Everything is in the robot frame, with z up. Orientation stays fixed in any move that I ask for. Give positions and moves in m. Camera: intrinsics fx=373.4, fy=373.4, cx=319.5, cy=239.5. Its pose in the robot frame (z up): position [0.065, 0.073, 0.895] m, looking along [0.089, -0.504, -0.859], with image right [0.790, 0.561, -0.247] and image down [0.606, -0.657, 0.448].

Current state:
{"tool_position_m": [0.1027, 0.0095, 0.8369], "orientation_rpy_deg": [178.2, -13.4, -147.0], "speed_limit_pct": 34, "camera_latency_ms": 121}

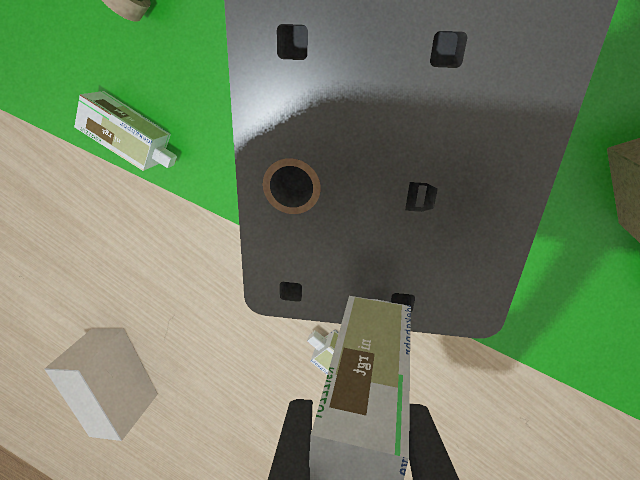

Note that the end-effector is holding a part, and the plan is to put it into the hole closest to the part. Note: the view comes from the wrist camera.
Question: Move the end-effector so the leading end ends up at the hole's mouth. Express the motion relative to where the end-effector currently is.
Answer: [0.0057, 0.0043, -0.0046]

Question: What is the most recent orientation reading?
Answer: [178.2, -13.4, -147.0]
